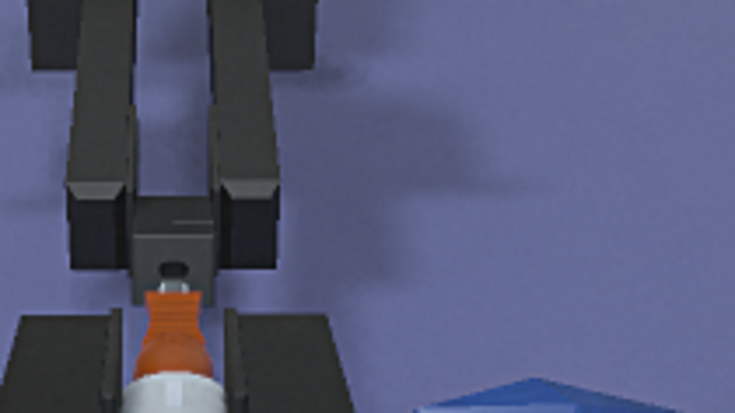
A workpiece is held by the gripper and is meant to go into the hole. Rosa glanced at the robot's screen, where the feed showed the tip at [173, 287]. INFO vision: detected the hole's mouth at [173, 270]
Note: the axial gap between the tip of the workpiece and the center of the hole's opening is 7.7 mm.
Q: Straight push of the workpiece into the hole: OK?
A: Yes. It's lined up and straight, so slide it straight in.
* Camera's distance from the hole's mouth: 18.5 cm
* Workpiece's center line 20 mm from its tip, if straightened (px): [173, 341]
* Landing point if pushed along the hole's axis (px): [173, 270]
